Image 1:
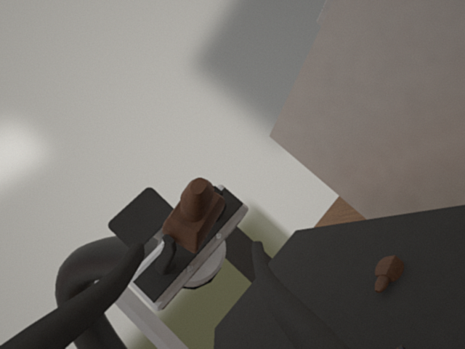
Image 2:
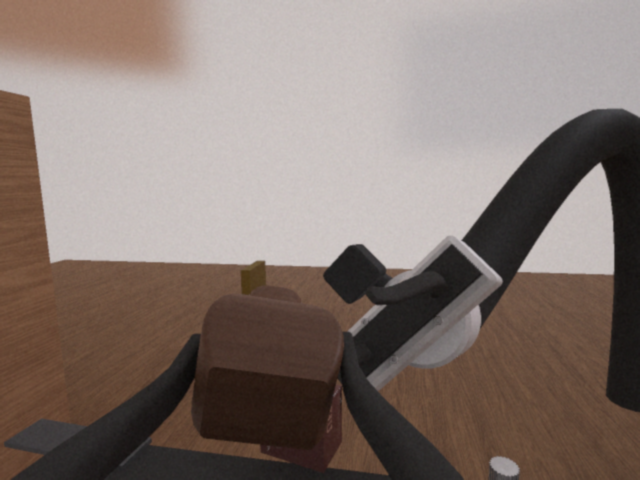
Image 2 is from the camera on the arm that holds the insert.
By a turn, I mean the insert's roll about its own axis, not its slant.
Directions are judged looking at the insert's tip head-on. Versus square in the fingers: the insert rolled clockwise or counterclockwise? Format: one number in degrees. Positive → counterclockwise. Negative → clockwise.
11.6

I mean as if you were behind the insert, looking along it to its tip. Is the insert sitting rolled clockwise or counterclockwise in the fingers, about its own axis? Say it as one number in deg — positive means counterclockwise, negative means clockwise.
-11.6

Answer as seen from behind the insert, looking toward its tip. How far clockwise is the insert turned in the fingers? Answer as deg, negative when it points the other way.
11.6
